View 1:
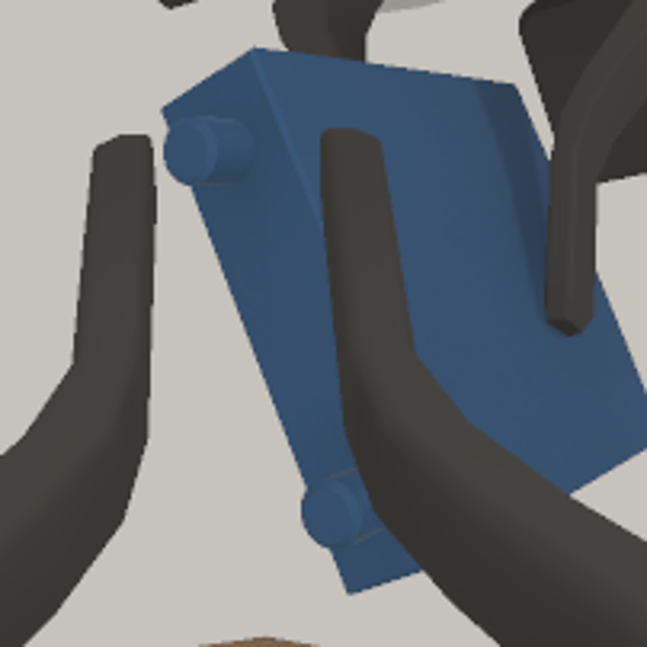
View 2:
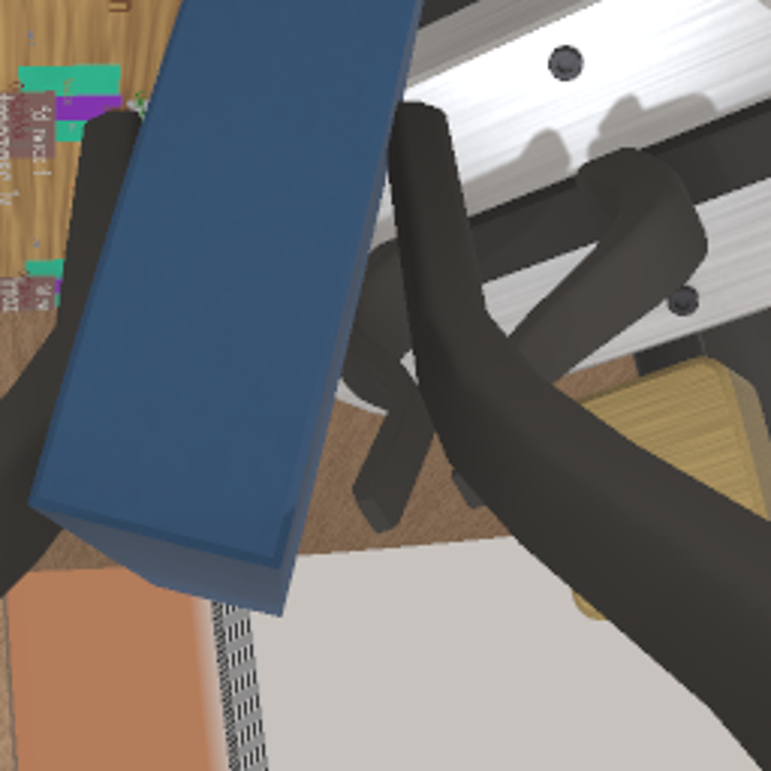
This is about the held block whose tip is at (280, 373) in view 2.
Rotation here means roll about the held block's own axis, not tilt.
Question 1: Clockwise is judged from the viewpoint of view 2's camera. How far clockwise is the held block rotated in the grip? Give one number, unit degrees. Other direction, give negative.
16

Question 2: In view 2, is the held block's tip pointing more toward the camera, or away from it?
away
